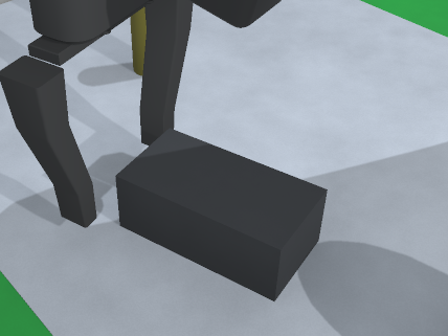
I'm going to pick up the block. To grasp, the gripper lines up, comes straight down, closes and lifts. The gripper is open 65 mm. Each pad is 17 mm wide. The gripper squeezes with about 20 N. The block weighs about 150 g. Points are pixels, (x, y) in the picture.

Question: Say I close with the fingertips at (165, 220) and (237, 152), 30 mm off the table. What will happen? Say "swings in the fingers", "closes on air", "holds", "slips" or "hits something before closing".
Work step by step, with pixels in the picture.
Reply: Way in: clear.
The fingers overlap it by 6 mm from their tips.
Width at the pads: 49 mm
Once gripped, the pads press on it head-on.
Weight: about 150 g
Center of mass: (218, 208), 10 mm horizontally from the middle of where it's gripped
The pads can hold that.
Answer: holds
